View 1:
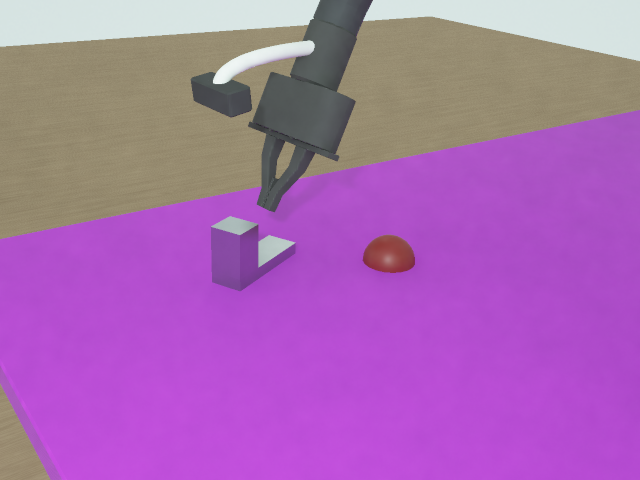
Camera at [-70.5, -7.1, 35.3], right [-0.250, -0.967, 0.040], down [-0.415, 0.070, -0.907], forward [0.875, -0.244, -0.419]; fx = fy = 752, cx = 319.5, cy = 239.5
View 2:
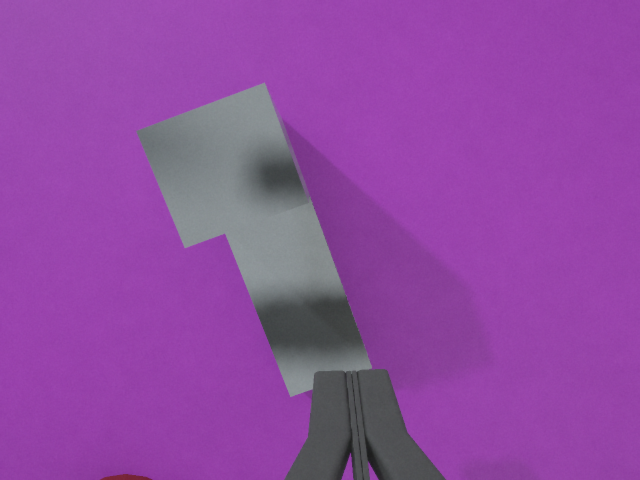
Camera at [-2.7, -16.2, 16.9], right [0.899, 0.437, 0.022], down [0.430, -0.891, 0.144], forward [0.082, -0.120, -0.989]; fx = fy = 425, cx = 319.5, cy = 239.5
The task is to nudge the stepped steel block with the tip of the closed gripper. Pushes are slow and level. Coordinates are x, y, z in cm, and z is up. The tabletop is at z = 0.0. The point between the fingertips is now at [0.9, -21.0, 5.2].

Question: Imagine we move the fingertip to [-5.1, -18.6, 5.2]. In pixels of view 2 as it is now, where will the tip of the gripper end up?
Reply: [193, 220]

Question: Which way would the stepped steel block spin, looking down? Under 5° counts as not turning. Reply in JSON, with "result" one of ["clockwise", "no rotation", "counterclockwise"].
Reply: {"result": "clockwise"}

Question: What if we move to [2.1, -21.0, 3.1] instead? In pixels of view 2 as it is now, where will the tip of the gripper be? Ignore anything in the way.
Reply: [375, 367]

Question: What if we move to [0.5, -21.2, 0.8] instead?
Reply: [328, 328]

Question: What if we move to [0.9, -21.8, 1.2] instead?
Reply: [331, 350]

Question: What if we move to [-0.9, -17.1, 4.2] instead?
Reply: [350, 234]

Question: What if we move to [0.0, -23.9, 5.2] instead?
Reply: [278, 453]
